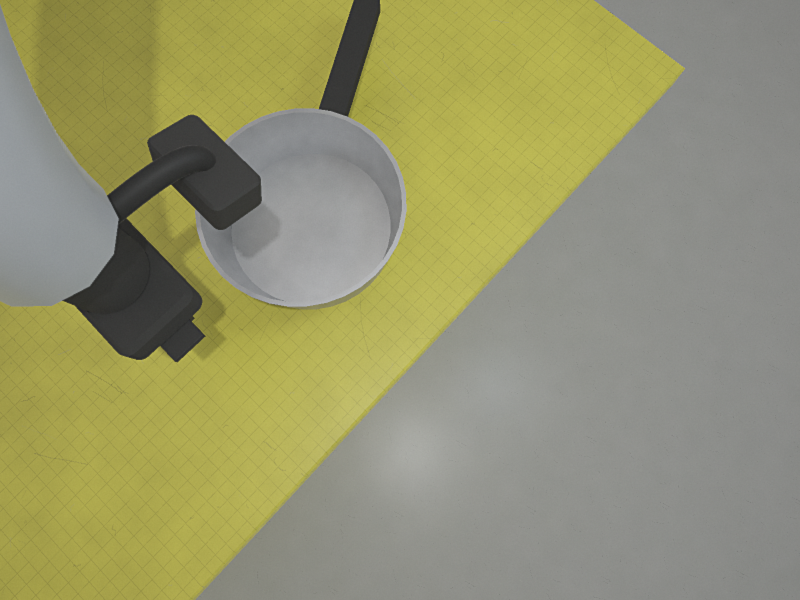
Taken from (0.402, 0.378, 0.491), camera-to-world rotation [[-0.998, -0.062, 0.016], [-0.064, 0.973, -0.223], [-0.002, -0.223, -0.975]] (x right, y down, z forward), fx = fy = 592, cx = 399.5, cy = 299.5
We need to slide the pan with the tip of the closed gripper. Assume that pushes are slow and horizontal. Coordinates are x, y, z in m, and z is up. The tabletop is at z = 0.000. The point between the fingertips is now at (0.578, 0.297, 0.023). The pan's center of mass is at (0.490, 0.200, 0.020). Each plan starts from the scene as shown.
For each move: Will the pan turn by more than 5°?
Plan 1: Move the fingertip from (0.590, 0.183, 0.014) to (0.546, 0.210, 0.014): Yes
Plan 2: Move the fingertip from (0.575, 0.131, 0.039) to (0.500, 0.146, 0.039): Yes
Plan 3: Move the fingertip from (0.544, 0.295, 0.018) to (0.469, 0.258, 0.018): Yes
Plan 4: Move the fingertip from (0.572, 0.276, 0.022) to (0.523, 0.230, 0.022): No
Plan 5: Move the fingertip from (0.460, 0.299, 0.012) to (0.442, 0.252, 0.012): Yes
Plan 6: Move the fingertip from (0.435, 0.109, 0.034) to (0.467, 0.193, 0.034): Yes
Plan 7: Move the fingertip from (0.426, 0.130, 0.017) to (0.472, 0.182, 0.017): No
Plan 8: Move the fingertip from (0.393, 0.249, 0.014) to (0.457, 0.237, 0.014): Yes
